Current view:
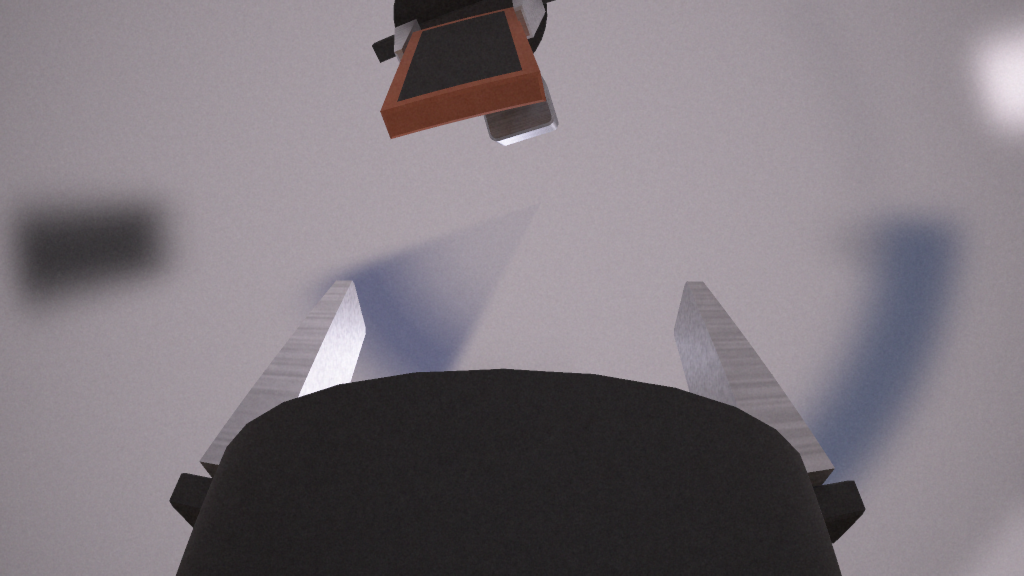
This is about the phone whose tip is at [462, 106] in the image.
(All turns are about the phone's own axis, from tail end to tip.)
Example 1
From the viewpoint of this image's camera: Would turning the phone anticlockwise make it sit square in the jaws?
Yes
